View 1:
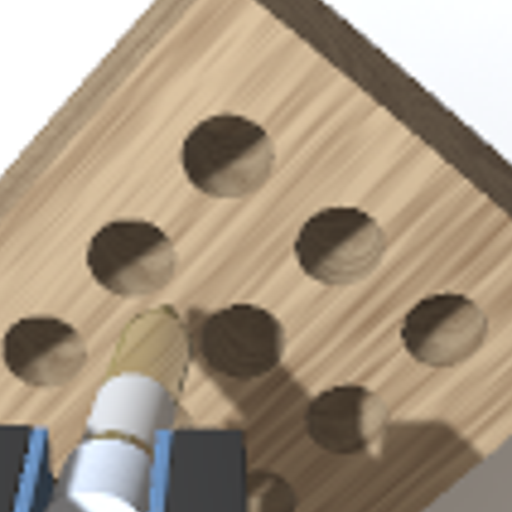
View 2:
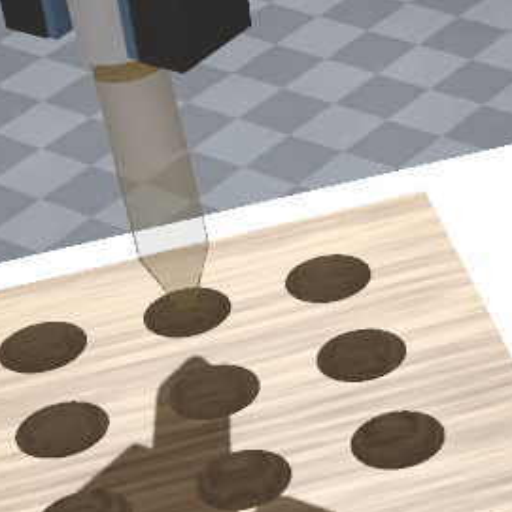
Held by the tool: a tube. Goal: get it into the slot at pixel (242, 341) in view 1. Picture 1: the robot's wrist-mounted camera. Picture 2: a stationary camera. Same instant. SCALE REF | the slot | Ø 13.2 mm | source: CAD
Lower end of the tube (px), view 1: (166, 312)
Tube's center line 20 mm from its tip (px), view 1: (143, 384)
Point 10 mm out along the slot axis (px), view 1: (242, 377)
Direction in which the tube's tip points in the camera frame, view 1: [0.12, -0.47, 0.88]
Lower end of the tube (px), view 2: (186, 304)
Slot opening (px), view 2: (214, 391)
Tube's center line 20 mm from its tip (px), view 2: (158, 185)
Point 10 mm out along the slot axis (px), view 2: (204, 334)
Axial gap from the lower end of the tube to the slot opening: 6 mm
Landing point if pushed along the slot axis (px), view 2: (193, 340)
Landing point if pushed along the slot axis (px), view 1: (169, 290)

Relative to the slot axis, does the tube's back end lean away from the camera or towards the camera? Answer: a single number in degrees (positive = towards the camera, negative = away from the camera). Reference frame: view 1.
1

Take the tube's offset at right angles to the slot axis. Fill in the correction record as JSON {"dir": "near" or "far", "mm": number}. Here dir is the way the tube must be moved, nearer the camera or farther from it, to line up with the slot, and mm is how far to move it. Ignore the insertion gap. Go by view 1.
{"dir": "far", "mm": 8}

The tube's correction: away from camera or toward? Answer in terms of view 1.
Away from the camera.

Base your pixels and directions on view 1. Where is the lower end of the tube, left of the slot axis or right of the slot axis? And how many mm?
12 mm left

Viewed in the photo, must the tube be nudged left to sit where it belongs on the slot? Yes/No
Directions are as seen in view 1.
No

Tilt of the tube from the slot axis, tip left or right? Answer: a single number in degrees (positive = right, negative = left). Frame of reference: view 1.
6

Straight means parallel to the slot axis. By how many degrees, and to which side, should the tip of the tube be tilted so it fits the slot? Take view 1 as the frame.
6° to the left

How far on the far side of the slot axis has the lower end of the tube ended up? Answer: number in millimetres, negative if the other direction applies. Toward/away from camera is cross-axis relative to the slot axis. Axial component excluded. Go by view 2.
14

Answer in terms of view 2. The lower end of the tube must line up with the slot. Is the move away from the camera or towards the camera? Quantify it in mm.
14 mm towards
